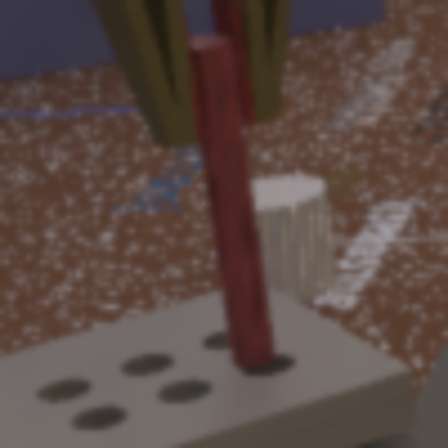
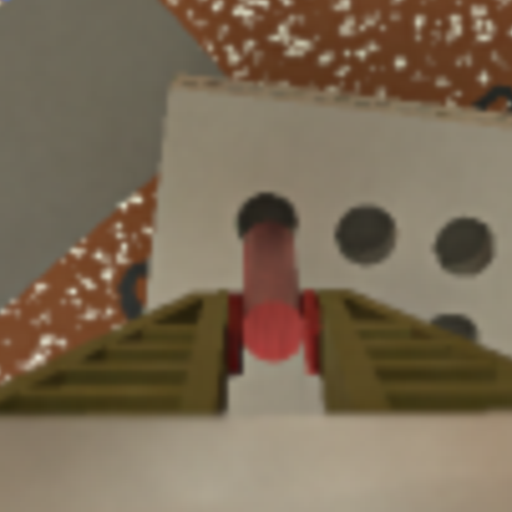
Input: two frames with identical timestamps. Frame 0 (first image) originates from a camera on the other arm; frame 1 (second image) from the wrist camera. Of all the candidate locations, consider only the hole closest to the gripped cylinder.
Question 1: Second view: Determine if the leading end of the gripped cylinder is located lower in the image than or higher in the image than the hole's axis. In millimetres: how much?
Lower, 3 mm
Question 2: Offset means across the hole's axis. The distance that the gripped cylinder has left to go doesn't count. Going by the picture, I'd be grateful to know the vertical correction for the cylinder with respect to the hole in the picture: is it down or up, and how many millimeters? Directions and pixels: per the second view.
Up, 3 mm
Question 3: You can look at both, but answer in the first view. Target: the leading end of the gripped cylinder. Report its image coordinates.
(254, 359)
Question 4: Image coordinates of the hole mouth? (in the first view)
(267, 365)
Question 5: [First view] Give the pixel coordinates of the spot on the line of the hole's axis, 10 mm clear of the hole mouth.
(256, 290)
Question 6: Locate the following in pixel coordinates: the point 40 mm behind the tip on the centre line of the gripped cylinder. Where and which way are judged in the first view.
(208, 45)
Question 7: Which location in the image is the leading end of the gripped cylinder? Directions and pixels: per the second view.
(269, 245)
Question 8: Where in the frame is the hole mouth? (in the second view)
(267, 223)
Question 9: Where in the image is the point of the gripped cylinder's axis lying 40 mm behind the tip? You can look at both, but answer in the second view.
(273, 330)
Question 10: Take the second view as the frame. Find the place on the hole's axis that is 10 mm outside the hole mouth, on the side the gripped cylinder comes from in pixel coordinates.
(267, 240)
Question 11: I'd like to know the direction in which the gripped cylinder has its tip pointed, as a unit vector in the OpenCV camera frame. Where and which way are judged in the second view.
[-0.04, -0.26, 0.97]
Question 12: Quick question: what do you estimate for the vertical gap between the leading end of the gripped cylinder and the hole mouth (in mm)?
0 mm
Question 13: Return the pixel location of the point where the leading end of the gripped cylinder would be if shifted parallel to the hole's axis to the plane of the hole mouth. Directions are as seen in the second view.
(269, 245)
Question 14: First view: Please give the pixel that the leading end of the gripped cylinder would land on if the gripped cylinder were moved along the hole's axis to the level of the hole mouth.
(254, 360)
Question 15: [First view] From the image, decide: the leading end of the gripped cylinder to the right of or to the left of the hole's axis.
Left
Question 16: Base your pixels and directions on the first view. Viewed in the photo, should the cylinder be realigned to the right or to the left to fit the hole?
Right
